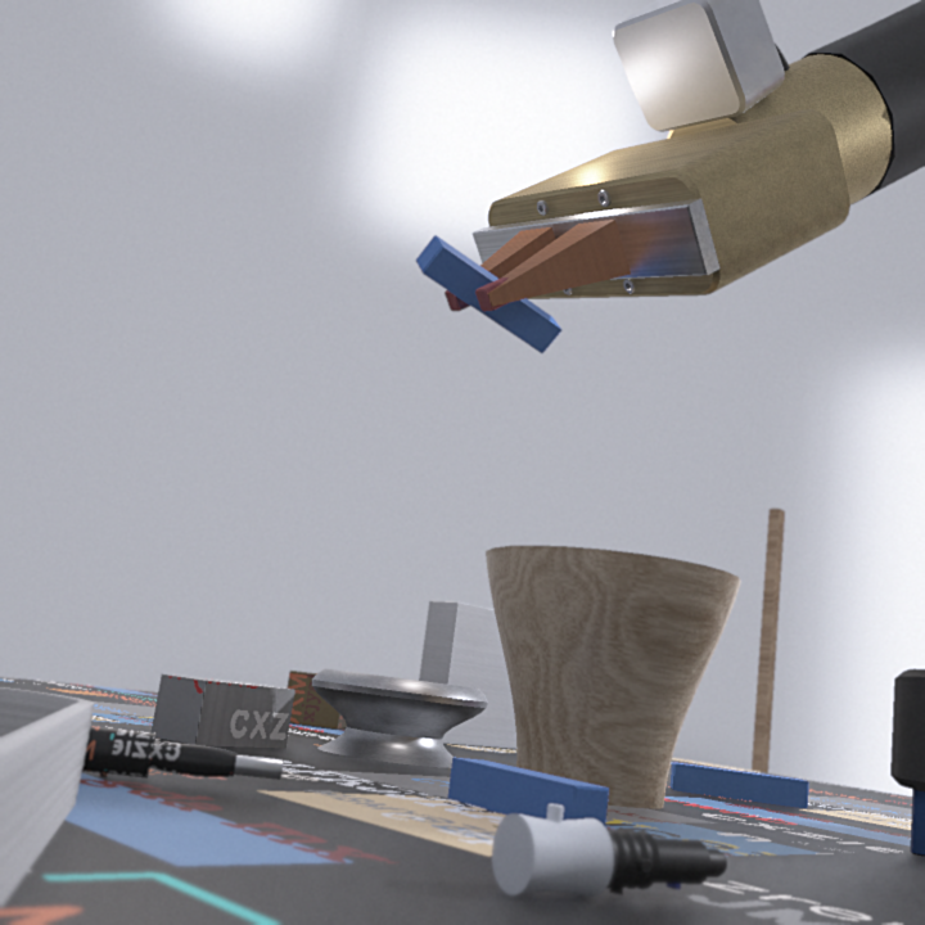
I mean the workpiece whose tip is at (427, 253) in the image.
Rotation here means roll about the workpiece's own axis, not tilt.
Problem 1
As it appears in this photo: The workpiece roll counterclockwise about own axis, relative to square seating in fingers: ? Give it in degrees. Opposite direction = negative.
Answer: -28
